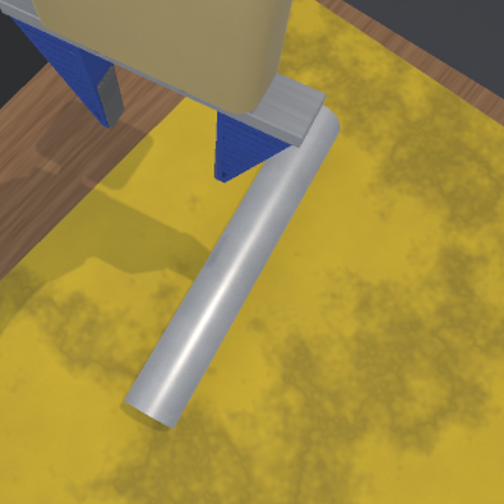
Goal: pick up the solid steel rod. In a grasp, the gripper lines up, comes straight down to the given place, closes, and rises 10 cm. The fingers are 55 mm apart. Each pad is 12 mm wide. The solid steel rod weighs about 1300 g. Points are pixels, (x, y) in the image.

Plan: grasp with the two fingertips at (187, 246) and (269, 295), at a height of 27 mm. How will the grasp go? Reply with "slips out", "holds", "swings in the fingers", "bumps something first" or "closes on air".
slips out
